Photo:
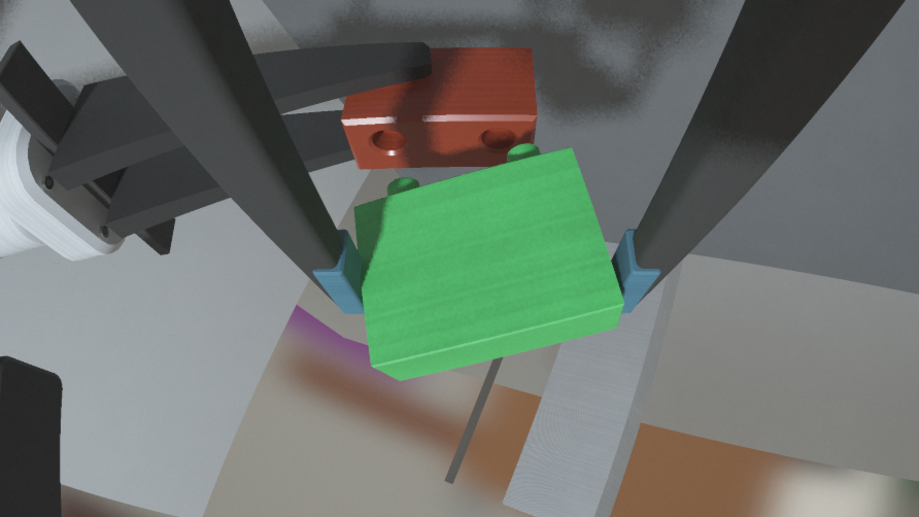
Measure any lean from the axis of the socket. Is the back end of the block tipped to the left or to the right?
right

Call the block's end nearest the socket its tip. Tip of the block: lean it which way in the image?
Right

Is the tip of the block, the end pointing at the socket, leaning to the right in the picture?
No

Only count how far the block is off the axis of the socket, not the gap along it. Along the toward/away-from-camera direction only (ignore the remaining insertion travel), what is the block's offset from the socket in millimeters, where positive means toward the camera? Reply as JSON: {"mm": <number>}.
{"mm": 8}

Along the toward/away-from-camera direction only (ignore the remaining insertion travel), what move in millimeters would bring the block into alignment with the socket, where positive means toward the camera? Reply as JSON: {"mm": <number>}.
{"mm": -8}

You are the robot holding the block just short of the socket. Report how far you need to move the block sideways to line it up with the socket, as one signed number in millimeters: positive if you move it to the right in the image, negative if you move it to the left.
-5 mm

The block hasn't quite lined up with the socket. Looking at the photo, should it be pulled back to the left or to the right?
It should be pulled back to the left.

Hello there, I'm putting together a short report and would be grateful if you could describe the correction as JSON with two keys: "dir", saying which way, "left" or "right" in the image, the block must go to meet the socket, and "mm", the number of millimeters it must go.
{"dir": "left", "mm": 5}

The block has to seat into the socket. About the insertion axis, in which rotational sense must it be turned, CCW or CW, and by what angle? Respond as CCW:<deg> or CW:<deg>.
CW:10

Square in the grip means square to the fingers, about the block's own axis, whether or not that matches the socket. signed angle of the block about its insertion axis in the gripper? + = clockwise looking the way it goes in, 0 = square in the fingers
-10°

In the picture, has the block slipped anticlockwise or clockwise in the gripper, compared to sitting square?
anticlockwise
